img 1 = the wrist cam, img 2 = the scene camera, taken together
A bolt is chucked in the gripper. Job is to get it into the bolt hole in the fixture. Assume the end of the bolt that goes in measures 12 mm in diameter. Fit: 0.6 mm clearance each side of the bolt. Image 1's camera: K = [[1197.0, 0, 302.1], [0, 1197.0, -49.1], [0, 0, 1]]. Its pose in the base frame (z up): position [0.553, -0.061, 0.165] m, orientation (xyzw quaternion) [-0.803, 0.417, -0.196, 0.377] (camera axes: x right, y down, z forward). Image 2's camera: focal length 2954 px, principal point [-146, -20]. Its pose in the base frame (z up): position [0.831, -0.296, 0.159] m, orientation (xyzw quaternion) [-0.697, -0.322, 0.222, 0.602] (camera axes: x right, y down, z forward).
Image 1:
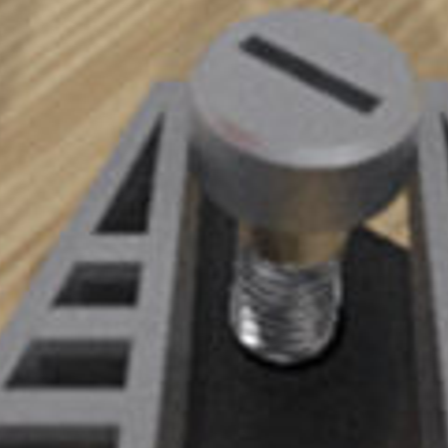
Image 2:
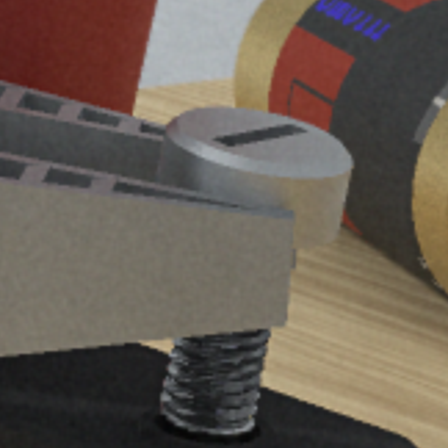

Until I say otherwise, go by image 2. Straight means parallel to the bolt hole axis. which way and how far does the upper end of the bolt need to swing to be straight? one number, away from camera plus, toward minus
+4.5°
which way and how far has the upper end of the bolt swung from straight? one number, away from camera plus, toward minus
-4.5°
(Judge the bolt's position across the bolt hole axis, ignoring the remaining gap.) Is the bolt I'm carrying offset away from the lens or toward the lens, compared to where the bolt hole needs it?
It's offset away from the lens.
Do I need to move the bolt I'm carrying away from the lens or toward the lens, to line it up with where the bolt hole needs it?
I need to move it toward the lens.
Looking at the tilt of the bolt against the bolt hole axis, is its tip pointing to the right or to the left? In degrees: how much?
4.7 degrees left
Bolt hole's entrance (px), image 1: [290, 321]
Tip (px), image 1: [283, 320]
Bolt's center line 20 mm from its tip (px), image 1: [295, 198]
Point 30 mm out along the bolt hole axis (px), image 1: [288, 149]
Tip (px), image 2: [205, 418]
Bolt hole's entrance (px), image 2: [207, 426]
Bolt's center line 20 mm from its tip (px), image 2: [234, 268]
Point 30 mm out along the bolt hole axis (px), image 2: [231, 191]
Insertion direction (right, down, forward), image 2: [-0.08, 0.98, 0.18]
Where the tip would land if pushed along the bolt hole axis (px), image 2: [204, 423]
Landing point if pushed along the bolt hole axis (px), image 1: [283, 324]
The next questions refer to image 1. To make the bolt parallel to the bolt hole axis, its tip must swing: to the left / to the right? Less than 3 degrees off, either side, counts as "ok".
Right
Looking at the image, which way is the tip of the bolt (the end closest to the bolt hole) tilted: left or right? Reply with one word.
left
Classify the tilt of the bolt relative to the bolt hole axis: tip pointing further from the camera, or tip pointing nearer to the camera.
Nearer
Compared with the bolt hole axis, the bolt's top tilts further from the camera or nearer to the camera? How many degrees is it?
4.8 degrees further
